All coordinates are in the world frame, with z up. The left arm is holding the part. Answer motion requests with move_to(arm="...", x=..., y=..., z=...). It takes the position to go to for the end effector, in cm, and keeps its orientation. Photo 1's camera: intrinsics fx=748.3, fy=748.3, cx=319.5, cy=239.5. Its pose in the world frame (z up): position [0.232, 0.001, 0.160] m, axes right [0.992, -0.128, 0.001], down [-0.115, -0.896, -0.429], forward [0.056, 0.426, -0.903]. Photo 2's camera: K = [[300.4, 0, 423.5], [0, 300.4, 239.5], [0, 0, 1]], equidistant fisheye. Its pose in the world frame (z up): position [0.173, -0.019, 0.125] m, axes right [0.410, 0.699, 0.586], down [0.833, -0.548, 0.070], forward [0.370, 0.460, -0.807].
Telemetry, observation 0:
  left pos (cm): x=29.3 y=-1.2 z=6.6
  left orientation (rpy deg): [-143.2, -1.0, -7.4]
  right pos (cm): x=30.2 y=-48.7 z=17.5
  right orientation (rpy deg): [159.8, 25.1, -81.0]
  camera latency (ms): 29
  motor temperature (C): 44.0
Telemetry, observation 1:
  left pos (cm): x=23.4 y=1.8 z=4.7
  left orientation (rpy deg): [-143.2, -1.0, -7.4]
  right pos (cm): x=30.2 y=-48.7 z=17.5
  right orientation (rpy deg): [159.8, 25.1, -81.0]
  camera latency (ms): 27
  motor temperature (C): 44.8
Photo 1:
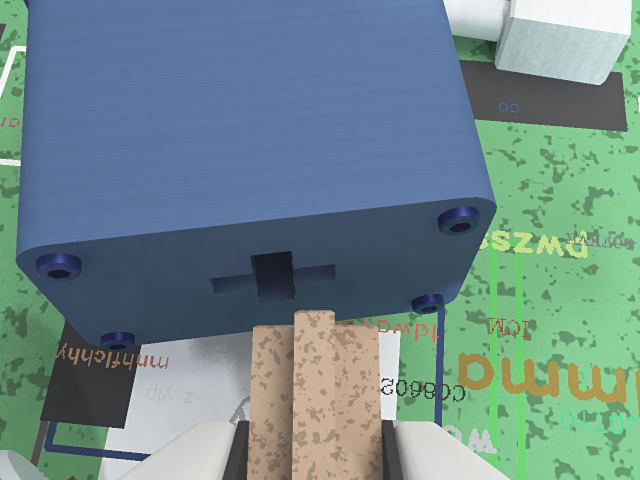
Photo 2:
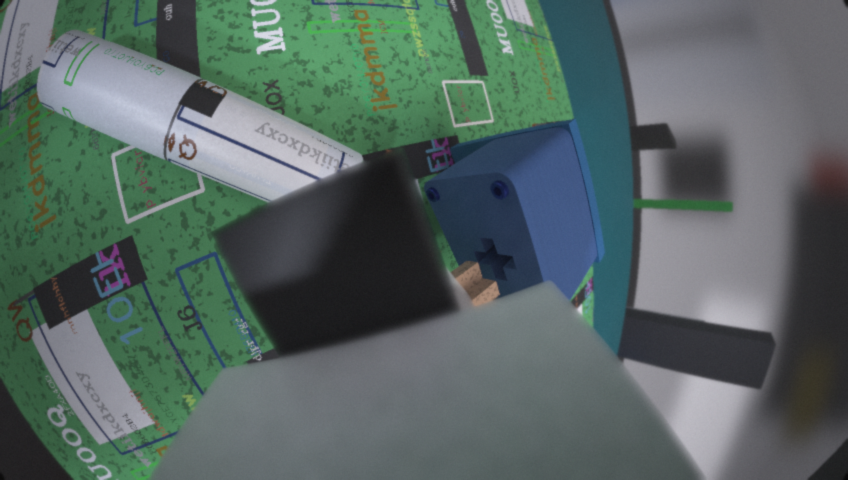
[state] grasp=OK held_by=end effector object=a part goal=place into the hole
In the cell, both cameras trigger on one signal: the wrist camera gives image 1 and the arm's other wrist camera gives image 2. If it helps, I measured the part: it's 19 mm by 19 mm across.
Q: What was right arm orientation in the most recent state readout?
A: [159.8, 25.1, -81.0]
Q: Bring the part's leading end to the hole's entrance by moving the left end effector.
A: move_to(arm="left", x=22.9, y=2.6, z=5.0)
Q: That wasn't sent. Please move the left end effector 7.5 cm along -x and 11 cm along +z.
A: move_to(arm="left", x=15.9, y=1.8, z=15.7)
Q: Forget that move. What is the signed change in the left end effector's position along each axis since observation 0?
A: x=-5.9 y=3.0 z=-1.9
